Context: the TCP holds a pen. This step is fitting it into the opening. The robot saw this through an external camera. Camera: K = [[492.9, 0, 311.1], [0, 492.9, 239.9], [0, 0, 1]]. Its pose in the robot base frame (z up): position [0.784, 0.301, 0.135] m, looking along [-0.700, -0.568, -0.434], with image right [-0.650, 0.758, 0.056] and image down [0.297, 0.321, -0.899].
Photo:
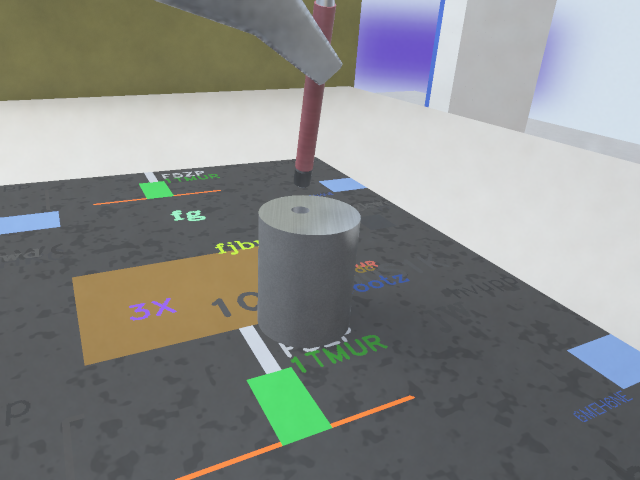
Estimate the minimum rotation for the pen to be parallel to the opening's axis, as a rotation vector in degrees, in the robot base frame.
[13, -9, 0]
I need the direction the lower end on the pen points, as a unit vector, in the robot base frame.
[-0.16, -0.22, -0.96]
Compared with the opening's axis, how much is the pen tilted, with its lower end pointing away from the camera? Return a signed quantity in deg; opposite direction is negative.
16
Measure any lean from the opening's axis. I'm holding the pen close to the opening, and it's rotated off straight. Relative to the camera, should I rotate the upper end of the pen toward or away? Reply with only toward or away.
away
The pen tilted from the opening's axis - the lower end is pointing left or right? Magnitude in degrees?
left, 4°
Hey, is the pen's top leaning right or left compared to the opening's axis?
right
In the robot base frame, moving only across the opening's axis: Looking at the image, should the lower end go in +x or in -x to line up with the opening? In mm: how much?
+x, 0.1 mm
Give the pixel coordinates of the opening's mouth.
(300, 210)
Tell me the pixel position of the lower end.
(301, 184)
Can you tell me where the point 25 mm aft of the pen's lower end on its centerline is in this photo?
(308, 131)
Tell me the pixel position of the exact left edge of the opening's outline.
(291, 209)
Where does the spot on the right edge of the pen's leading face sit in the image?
(308, 184)
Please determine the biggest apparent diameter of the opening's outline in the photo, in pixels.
18 px
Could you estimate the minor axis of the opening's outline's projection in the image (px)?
7 px
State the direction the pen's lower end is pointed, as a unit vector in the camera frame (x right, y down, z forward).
[-0.12, 0.74, 0.66]
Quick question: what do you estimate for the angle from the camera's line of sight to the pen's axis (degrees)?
55°
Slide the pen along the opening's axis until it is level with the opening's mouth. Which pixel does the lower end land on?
(300, 209)
